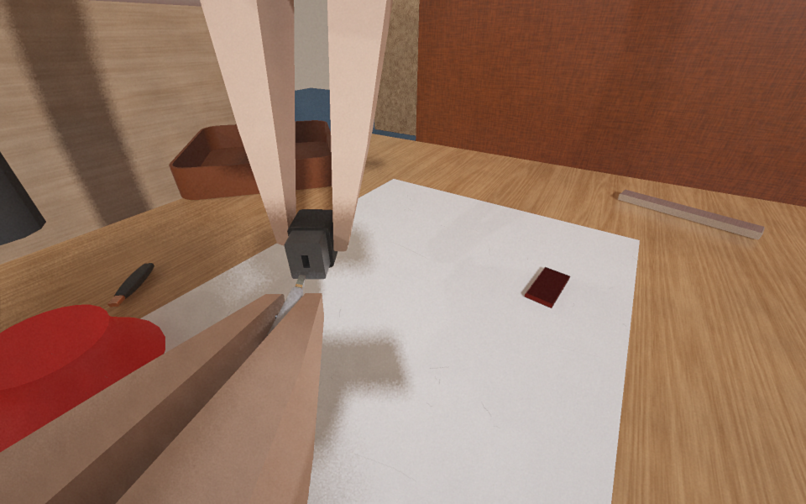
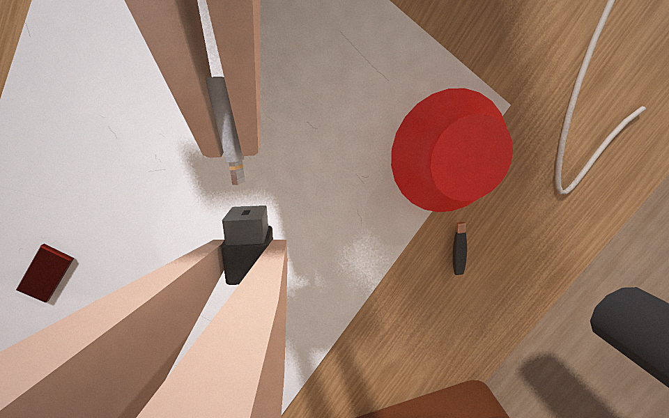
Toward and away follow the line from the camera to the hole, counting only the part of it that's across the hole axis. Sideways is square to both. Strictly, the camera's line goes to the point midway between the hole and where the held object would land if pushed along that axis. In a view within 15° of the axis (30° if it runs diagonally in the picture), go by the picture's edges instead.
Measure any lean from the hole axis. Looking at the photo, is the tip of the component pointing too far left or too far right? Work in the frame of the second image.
It's pointing too far right.

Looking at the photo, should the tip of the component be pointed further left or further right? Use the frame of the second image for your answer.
It should be pointed further left.

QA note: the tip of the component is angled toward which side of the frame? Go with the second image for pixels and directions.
Right

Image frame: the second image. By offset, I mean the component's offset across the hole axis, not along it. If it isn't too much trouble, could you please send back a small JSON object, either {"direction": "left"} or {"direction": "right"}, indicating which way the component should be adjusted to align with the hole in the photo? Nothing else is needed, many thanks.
{"direction": "right"}

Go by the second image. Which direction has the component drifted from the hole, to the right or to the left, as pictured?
It has drifted to the left.
